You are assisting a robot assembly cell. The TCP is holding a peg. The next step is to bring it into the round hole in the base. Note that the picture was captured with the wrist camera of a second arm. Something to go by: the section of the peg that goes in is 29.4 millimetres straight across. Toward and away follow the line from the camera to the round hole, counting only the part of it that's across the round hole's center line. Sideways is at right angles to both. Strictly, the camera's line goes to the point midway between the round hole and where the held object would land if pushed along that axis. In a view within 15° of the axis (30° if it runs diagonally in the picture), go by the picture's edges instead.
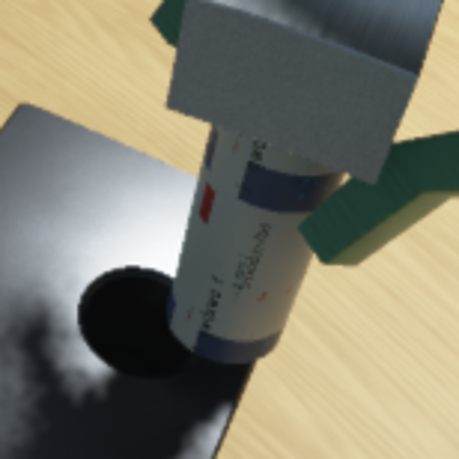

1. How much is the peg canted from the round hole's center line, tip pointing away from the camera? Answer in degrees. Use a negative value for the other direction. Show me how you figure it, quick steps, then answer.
Tip at (223, 323)
50 mm back along its center line: (270, 173)
If it were straight, that would be at (294, 204)
The difference has a component of 18.7 px further from the camera
At about 3.26 px/mm, that's 18.7 / 3.26 = 5.7 mm
Its tail end leans asin(5.7 / 50) = 7° that way, so its tip points nearer to the camera
=> -7
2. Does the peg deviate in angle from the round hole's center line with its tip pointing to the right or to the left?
right
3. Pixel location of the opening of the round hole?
(143, 320)
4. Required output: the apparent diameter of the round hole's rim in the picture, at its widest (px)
118
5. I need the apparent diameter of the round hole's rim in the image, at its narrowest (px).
96
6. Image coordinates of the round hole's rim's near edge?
(119, 364)
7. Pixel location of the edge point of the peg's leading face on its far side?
(239, 291)
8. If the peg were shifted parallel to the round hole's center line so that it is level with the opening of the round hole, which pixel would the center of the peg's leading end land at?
(214, 338)
